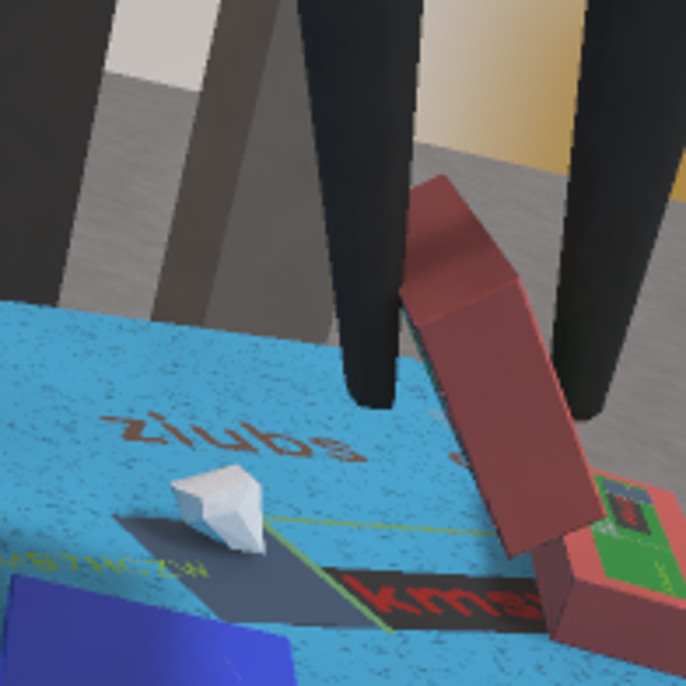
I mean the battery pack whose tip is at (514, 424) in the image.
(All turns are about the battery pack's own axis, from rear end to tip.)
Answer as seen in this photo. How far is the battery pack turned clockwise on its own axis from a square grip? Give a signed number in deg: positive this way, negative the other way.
-27
